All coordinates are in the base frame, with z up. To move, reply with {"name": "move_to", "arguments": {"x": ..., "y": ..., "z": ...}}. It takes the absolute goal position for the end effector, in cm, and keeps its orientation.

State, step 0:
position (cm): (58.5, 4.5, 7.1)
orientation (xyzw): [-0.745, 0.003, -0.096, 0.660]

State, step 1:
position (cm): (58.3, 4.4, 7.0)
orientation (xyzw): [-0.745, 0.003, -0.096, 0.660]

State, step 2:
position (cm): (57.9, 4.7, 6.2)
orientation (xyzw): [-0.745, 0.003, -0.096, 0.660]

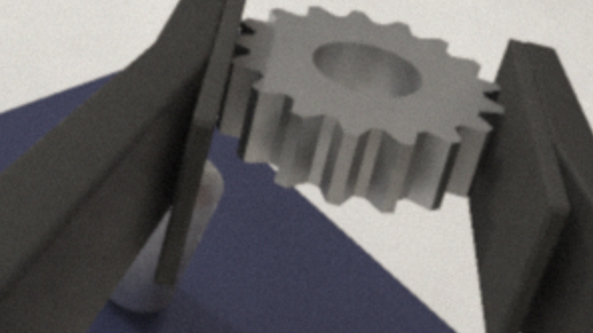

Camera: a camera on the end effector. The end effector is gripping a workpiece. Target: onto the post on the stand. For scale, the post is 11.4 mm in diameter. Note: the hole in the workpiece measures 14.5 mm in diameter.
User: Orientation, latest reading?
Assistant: [-0.745, 0.003, -0.096, 0.660]

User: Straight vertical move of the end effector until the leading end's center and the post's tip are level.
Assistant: {"name": "move_to", "arguments": {"x": 57.9, "y": 4.7, "z": 4.5}}
